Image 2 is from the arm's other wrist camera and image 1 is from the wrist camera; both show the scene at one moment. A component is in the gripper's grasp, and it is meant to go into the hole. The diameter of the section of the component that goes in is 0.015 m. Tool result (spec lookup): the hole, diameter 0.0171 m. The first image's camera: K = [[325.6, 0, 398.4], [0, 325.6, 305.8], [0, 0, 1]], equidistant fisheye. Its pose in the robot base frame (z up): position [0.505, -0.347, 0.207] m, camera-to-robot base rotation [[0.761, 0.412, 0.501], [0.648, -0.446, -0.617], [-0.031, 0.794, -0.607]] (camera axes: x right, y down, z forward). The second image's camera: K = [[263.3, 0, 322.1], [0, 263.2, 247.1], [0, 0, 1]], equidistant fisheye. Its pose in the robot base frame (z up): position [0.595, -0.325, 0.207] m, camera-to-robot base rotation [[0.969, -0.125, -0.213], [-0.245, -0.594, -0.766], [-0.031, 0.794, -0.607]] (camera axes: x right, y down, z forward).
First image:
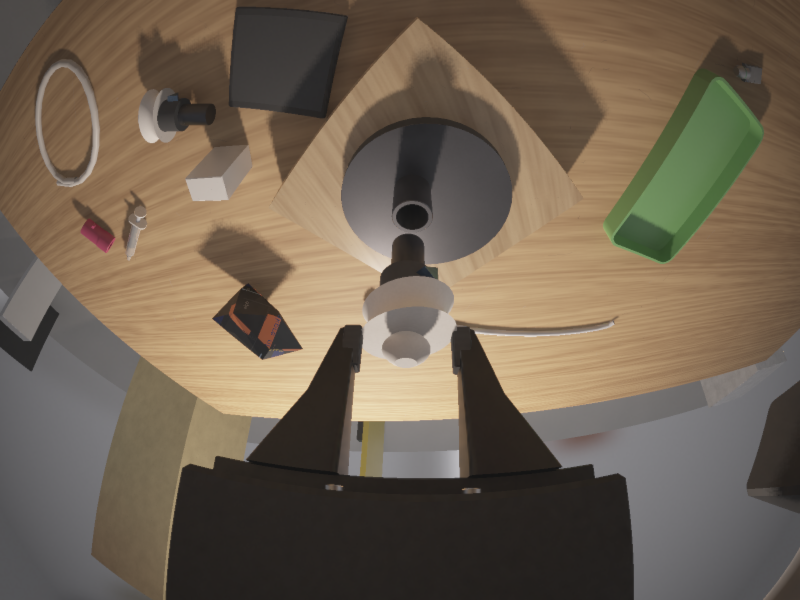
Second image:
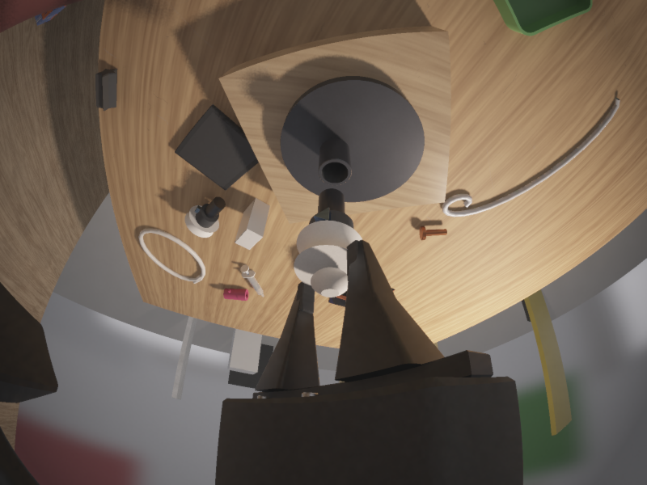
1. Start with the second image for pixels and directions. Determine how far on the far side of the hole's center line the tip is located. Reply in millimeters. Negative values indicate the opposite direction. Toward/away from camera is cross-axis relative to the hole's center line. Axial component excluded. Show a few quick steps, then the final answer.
The second image: tip at (331, 197), hole at (334, 172)
The first image: tip at (408, 245), hole at (412, 217)
Let g be the gap along the axis, d the offset away from the second image's camera, and s the offset to the right in the second image
s ≈ -2.0 mm
In the second image it looks 14.4 mm out along the axis: 0.59 g + 0.81 d + 0.01 s = 14.4
In the first image it looks -1.9 mm across the axis (right is positive): -0.82 d + 0.58 s = -1.9
Solving: g = 23.2 mm, d = 0.9 mm
So: +0.9
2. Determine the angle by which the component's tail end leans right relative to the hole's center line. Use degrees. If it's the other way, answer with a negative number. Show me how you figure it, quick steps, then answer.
Tip at (331, 197)
50 mm back along its center line: (330, 271)
If it were straight, that would be at (330, 271)
The difference has a component of 0.0 px left
At about 2.19 px/mm, that's 0.0 / 2.19 = 0.0 mm
Its tail end leans asin(0.0 / 50) = 0° that way
So: 0
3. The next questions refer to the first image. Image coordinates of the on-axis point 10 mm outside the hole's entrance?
(412, 229)
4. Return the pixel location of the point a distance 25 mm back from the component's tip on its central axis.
(407, 285)
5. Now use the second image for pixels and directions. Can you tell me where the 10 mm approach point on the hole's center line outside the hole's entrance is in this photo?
(335, 182)
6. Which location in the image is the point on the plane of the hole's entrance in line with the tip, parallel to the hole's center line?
(331, 174)
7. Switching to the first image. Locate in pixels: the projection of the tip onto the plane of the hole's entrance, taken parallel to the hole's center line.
(408, 215)
